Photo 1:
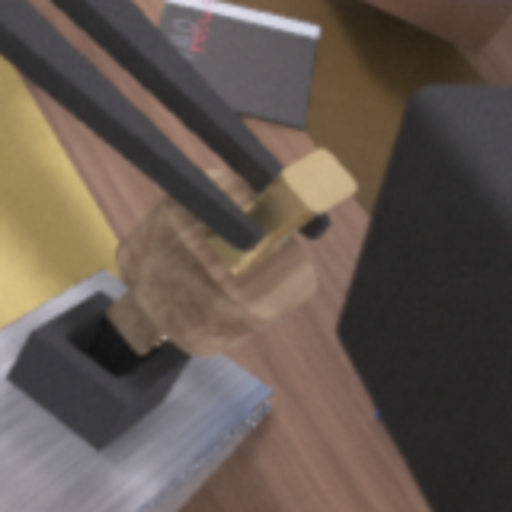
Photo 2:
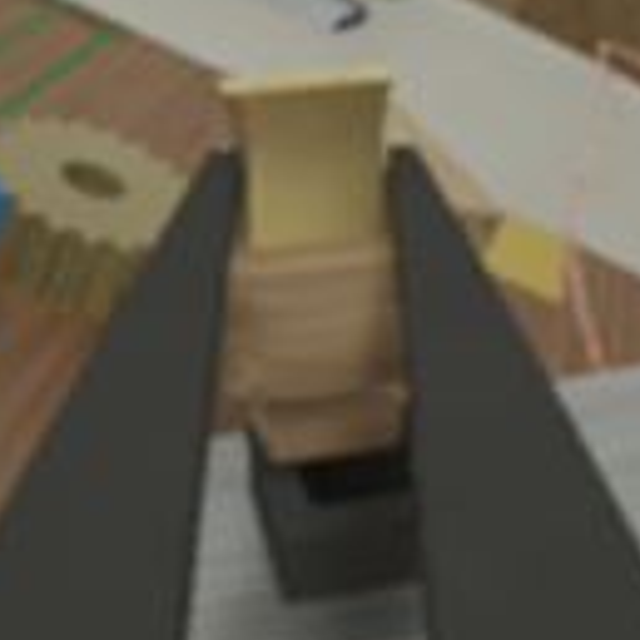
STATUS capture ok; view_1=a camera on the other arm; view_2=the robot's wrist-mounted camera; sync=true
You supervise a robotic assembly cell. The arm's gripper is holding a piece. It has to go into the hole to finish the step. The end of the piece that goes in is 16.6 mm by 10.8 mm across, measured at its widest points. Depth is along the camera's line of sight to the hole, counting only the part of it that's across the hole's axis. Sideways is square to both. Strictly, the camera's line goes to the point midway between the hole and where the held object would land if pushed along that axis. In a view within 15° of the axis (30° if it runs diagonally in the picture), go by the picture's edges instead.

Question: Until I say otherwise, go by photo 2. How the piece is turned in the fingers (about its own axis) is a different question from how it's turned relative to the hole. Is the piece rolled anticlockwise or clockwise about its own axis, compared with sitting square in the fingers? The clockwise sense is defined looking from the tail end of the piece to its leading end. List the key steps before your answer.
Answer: Across its leading end, its midline runs from (266, 445) to (387, 428)
Square in the fingers, that would run from (265, 440) to (389, 434)
So it's rolled about 13° anticlockwise
Final answer: Anticlockwise
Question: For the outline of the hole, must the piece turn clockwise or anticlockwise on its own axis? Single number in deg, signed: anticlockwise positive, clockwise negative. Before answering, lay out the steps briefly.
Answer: Across its leading end, its midline runs from (266, 445) to (387, 428)
Matched to the hole, that would run from (266, 446) to (387, 428)
So it's rolled about 1° clockwise
Final answer: +1
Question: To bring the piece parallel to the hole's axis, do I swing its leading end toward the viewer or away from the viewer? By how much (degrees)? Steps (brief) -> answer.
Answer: If it were straight, the piece would be seen about 48° from end-on
It's seen about 66° from end-on
Its tail end leans 66 - 48 = 18° away from the viewer, so its leading end points toward the viewer
Final answer: Away, 18 degrees
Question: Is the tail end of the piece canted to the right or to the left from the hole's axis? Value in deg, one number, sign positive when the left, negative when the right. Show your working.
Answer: Leading end at (327, 437)
30 mm back along its center line: (313, 207)
If it were straight, that would be at (328, 239)
The difference has a component of 16.4 px to the left
At about 8.58 px/mm, that's 16.4 / 8.58 = 1.9 mm
Its tail end leans asin(1.9 / 30) = 4° that way, so its leading end points to the right
Final answer: +4
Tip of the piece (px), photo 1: (140, 320)
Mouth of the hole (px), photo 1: (113, 342)
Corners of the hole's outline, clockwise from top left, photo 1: (67, 338), (109, 311), (158, 347), (117, 376)
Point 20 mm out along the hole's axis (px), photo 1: (161, 262)
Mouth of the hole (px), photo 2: (368, 461)
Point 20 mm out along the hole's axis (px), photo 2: (372, 339)
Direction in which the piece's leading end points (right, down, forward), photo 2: [0.06, 0.96, 0.26]
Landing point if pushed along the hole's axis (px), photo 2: (327, 462)
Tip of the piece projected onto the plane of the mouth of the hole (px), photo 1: (130, 338)
